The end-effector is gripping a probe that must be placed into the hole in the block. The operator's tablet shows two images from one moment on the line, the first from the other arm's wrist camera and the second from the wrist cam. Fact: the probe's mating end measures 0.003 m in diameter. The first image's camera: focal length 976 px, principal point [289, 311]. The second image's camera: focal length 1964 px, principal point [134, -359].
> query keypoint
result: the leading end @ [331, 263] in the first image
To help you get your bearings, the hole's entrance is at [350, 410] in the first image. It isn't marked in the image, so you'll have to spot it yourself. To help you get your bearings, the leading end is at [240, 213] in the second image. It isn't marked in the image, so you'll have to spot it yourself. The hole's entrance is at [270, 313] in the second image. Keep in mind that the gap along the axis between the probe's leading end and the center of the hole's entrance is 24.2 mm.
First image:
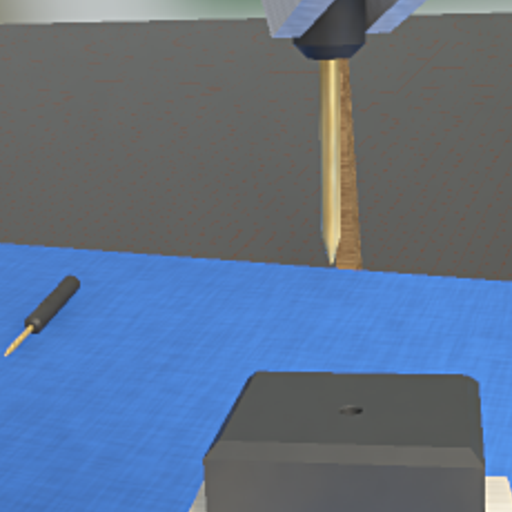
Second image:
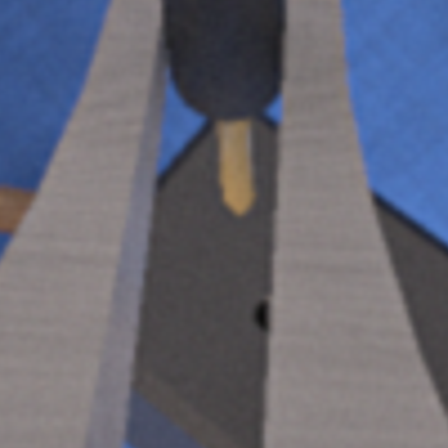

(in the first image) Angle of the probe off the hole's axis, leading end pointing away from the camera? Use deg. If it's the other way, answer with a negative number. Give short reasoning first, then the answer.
If it were straight, the probe would be seen about 76° from end-on
It's seen about 75° from end-on
Its back end leans 76 - 75 = 1° towards the camera, so its leading end points away from the camera
So: 1
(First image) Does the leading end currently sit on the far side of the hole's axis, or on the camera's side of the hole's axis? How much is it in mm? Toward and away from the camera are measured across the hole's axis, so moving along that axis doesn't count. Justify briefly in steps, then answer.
The first image: leading end at [331, 263], hole at [350, 410]
The second image: leading end at [240, 213], hole at [270, 313]
Let g be the gap along the axis, d the offset away from the first image's camera, and s the offset to the right in the first image
s ≈ -2.4 mm
In the first image it looks 22.1 mm out along the axis: 0.92 g + 0.38 d = 22.1
In the second image it looks 9.5 mm out along the axis: 0.36 g + 0.77 d - 0.53 s = 9.5
Solving: g = 24.3 mm, d = -0.7 mm
So: 0.7 mm to the camera's side
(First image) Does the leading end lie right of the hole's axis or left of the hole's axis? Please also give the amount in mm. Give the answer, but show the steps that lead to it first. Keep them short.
Leading end at [331, 263], hole at [350, 410]
Gap along the axis ≈ 24.2 mm
Pushed straight in, it lands at [335, 412]
Its miss has a component of 15.0 px left
Scale that way ≈ 6.32 px/mm
Offset = 15.0 / 6.32 = 2.4 mm
So: 2.4 mm left
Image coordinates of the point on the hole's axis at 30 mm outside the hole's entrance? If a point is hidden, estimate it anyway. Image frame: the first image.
[346, 224]
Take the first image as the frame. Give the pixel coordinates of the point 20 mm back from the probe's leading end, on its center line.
[330, 130]
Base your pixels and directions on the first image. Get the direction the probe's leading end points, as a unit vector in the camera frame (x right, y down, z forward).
[0.02, 0.95, 0.31]
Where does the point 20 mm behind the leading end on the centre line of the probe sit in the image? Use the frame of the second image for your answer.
[233, 126]
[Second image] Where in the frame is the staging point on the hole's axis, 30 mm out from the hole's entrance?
[262, 194]
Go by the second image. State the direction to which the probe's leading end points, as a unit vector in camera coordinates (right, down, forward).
[0.07, 0.62, 0.78]
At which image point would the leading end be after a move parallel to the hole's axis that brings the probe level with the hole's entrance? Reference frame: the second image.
[248, 307]
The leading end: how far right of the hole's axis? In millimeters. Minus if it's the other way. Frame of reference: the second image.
-2.3
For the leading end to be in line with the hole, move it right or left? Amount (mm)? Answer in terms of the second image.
2.3 mm right
